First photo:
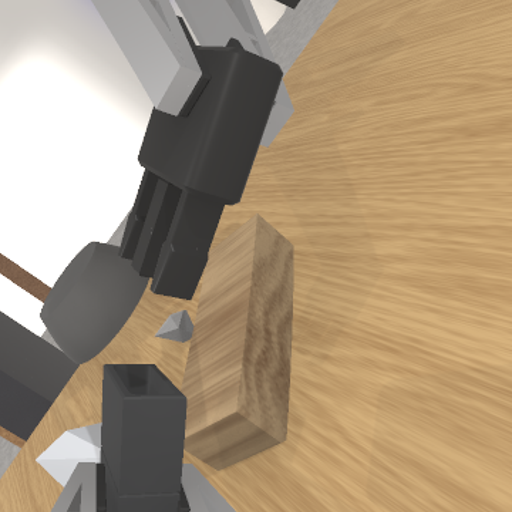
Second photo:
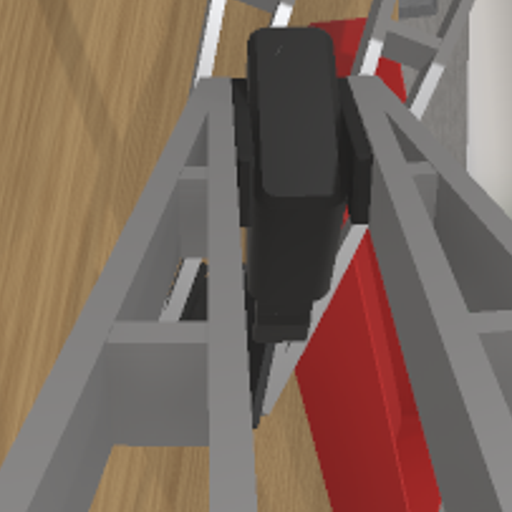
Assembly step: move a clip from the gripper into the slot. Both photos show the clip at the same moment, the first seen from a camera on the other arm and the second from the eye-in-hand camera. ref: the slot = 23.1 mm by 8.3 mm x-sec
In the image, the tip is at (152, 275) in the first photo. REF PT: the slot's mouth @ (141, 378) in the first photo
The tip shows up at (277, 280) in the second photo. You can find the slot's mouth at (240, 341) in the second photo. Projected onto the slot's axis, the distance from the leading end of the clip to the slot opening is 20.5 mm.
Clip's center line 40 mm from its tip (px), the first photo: (223, 60)
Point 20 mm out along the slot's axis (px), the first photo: (145, 275)
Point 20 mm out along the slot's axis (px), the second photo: (268, 321)
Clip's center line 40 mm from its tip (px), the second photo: (295, 113)
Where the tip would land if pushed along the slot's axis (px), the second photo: (248, 305)
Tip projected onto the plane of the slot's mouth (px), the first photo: (147, 386)
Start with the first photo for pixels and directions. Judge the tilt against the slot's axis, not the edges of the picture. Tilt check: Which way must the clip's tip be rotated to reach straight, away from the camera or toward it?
The tip must be rotated 11.4° toward the camera.
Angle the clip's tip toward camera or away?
toward
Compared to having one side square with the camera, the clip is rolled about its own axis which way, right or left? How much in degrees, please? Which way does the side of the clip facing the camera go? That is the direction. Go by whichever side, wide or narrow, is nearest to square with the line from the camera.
Right, 26.3°
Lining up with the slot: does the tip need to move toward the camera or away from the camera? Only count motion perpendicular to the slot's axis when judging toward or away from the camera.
Away
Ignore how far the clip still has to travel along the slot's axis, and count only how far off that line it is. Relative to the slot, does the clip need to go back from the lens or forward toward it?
Back from the lens, 6 mm.
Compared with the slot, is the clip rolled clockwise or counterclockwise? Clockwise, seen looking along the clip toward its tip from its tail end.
Counterclockwise
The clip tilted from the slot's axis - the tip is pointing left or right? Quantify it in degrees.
Left, 15.4°
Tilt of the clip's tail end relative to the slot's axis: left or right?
Right
